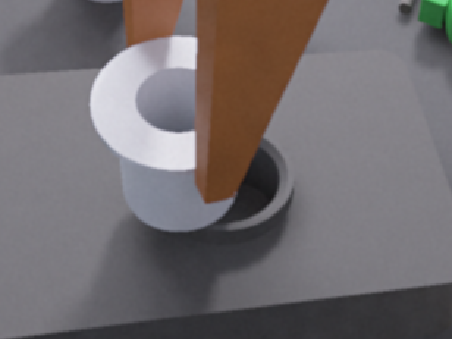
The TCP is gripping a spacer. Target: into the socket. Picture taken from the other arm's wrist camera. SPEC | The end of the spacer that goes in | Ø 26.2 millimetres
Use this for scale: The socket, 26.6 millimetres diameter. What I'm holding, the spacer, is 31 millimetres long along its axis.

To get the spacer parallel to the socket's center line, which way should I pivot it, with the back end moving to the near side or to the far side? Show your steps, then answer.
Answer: If it were straight, the spacer would be seen about 39° from end-on
It's seen about 34° from end-on
Its back end leans 39 - 34 = 5° to the near side, so its bottom points to the far side
Final answer: far side
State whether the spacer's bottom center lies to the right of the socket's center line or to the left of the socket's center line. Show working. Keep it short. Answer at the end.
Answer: Bottom at (180, 182), socket at (225, 174)
Gap along the axis ≈ 2.0 mm
Pushed straight in, it lands at (181, 188)
Its miss has a component of 44.4 px left
Scale that way ≈ 4.26 px/mm
Offset = 44.4 / 4.26 = 10.4 mm
Final answer: left
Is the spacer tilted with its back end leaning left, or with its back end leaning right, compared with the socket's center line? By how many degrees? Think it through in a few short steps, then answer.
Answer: Bottom at (180, 182)
30 mm back along its center line: (179, 102)
If it were straight, that would be at (174, 92)
The difference has a component of 4.4 px right
At about 4.87 px/mm, that's 4.4 / 4.87 = 0.9 mm
Its back end leans asin(0.9 / 30) = 2° that way, so its bottom points left
Final answer: right, 2°
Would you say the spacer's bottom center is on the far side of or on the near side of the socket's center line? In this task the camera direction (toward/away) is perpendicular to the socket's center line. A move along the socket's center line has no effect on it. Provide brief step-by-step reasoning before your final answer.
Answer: Bottom at (180, 182), socket at (225, 174)
Gap along the axis ≈ 2.0 mm
Pushed straight in, it lands at (181, 188)
Its miss has a component of 11.7 px to the near side
Scale that way ≈ 3.26 px/mm
Offset = 11.7 / 3.26 = 3.6 mm
Final answer: near side
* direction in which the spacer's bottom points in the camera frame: [-0.13, 0.63, 0.76]
